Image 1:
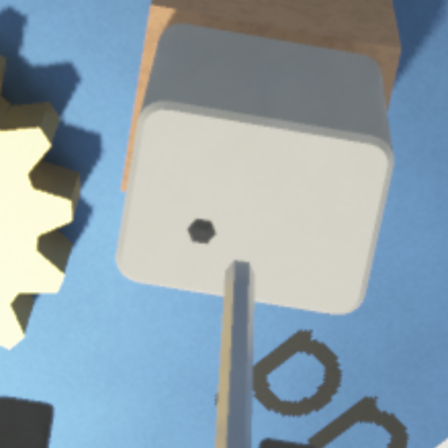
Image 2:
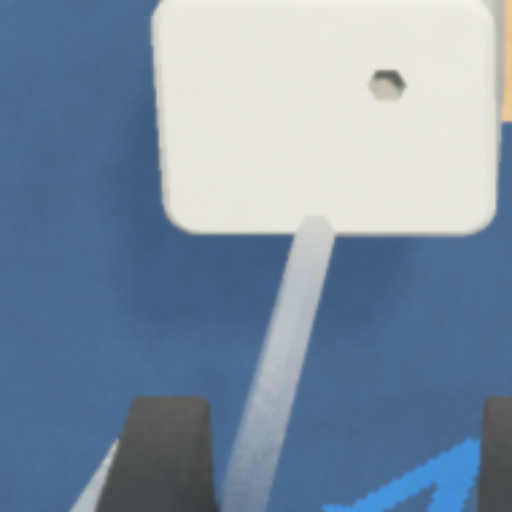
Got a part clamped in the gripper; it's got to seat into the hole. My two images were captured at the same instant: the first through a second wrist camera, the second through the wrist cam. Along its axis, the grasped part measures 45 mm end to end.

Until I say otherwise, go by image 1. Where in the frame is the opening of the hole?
x=201, y=231
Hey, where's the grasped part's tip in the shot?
x=240, y=271
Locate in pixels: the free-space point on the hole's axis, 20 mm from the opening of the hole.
x=190, y=315
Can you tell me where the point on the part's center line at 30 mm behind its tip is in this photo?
x=233, y=432
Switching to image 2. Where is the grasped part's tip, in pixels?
x=316, y=230
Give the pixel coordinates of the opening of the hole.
x=387, y=85
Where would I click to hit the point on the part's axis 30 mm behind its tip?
x=257, y=445
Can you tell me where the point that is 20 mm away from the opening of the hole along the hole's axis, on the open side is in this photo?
x=365, y=190
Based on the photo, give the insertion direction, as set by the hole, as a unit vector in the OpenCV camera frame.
[0.01, -0.32, 0.95]
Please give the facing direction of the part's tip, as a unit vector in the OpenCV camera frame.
[0.02, -0.32, 0.95]
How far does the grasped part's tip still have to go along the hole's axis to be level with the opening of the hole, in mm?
17.7 mm
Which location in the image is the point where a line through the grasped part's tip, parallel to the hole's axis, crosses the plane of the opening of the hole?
x=339, y=134
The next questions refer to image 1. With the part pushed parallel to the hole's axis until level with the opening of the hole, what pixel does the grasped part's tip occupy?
x=245, y=200
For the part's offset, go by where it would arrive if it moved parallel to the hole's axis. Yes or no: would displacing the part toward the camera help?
No
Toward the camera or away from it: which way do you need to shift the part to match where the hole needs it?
Away
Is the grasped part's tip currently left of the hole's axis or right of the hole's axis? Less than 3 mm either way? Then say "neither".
right
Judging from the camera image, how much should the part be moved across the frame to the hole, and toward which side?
4.6 mm toward the left
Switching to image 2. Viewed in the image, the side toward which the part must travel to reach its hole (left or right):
Right
